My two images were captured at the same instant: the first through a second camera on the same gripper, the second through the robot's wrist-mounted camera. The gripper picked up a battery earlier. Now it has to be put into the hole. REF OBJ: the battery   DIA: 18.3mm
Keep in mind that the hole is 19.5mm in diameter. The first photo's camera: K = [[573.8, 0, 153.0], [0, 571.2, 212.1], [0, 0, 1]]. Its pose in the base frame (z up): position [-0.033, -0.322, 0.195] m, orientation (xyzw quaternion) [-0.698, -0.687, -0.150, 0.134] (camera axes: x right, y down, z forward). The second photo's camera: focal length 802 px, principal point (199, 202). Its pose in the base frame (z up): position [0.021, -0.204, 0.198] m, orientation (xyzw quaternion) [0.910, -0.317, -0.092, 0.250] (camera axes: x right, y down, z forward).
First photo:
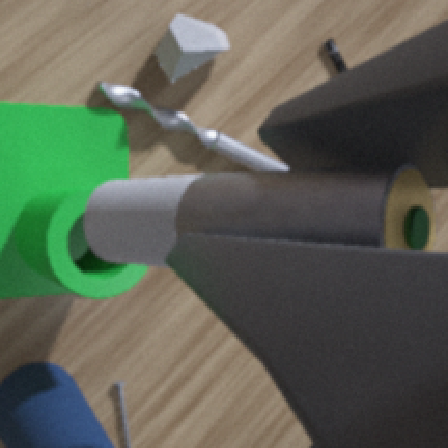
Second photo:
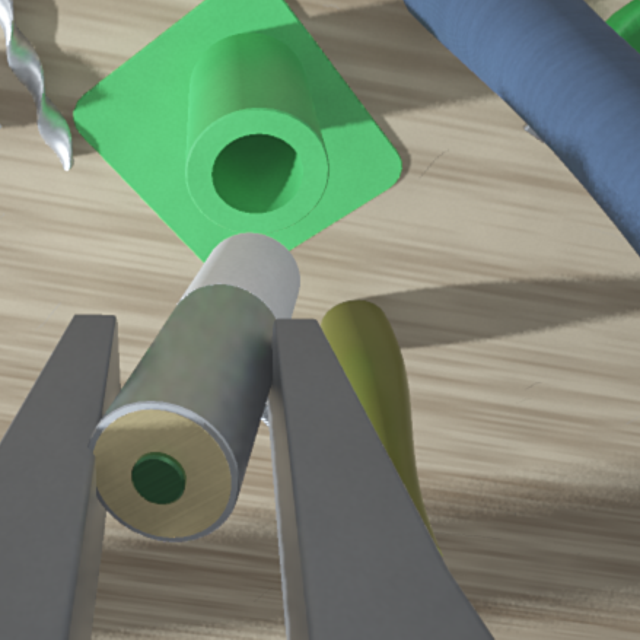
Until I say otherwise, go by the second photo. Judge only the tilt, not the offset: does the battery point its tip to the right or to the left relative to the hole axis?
Right
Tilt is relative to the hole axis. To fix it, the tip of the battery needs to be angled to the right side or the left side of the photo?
It needs to be angled to the left side.
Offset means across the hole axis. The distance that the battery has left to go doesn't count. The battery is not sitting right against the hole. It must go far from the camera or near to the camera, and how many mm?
Near to the camera, by 8 mm.
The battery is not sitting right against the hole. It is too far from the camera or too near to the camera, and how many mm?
Too far from the camera, by 8 mm.
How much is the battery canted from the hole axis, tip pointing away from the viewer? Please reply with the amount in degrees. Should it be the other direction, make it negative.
17
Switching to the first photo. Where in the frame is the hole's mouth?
(102, 242)
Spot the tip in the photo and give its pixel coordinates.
(116, 221)
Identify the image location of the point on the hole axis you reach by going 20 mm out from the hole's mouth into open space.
(129, 248)
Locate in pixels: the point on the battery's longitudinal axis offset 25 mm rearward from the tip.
(199, 223)
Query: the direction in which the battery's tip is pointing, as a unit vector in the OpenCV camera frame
[-0.68, 0.00, 0.73]
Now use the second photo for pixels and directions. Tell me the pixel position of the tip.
(252, 278)
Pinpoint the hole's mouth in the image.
(257, 174)
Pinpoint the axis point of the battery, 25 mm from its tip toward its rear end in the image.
(227, 331)
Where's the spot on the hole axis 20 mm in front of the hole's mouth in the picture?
(262, 225)
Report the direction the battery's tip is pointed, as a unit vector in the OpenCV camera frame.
[0.22, -0.26, 0.94]
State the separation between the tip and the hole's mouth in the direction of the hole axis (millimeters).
26
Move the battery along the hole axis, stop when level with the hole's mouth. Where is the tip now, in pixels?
(246, 207)
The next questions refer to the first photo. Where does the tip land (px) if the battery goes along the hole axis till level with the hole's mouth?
(83, 218)
